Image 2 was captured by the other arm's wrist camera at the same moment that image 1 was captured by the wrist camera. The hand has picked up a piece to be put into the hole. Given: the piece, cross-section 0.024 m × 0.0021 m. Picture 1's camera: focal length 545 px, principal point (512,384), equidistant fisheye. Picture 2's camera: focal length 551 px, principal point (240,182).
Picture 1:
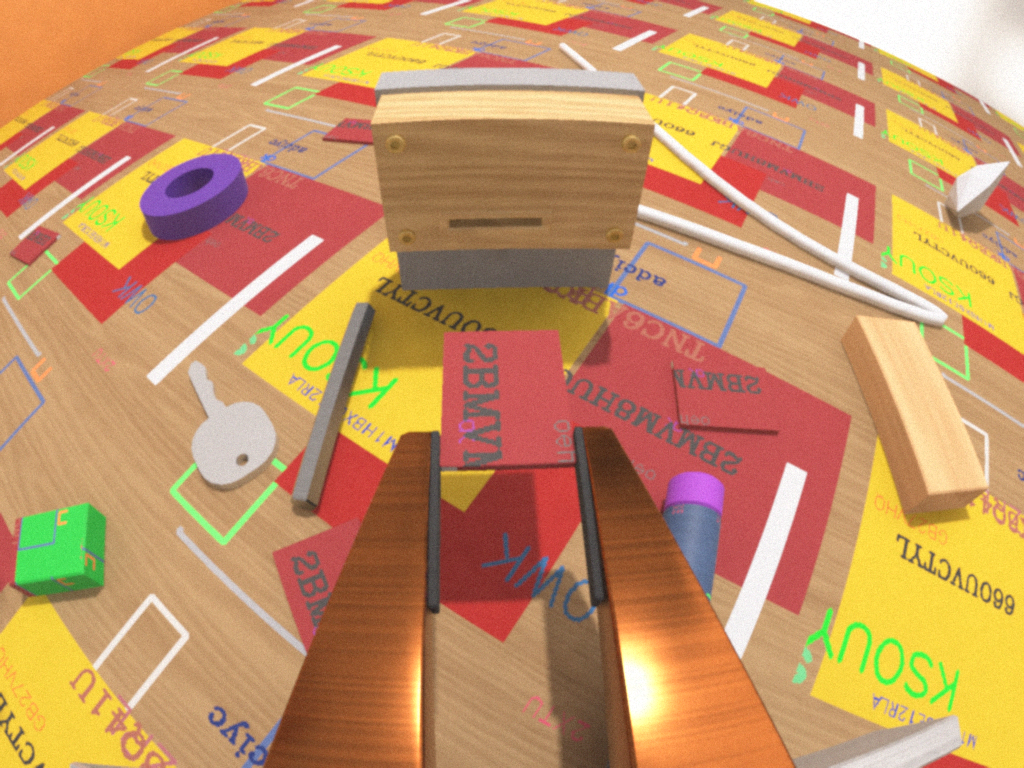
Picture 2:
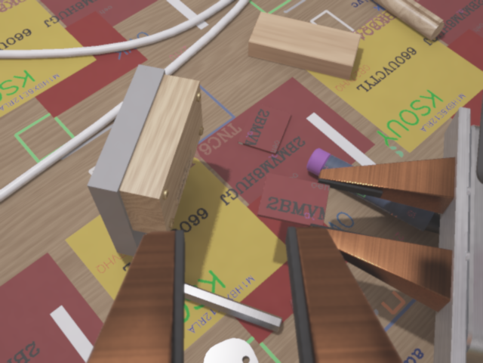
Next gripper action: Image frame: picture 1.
It's lined up and straight, so slide it straight in.
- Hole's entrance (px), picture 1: (495,223)
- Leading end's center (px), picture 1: (501,333)
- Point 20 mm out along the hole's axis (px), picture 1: (498,273)
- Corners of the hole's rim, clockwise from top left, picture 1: (448,220), (542,219), (542,227), (448,229)
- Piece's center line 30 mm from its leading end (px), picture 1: (507,458)
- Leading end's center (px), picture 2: (262,194)
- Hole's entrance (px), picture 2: (185,178)
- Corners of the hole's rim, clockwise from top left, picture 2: (191,156), (191,159), (178,200), (178,197)
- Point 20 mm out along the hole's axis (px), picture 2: (223,186)
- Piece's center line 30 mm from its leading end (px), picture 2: (322,206)
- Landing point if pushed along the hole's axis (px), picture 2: (185,178)
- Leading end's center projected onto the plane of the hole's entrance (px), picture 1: (495,223)
